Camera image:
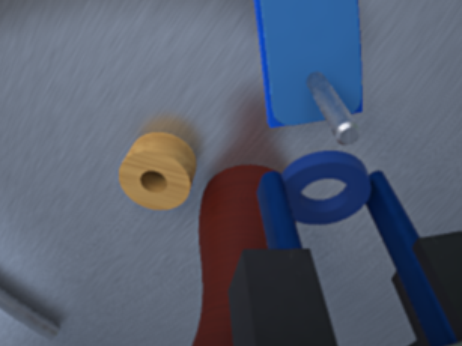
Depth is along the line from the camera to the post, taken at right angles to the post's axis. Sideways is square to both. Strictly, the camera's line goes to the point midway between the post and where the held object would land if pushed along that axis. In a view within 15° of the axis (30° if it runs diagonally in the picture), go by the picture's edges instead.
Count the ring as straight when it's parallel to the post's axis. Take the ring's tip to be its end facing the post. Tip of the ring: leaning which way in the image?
Right
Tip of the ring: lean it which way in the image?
Left
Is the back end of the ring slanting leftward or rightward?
It slants leftward.
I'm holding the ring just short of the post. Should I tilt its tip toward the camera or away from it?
Away from the camera.
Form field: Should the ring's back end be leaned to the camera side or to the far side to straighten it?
The back end should be leaned 7° to the camera side.
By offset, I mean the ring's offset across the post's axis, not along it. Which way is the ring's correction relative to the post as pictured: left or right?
Right
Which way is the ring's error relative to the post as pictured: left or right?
Left
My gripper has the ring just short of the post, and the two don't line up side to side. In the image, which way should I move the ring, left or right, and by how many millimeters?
Right, 15.4 mm
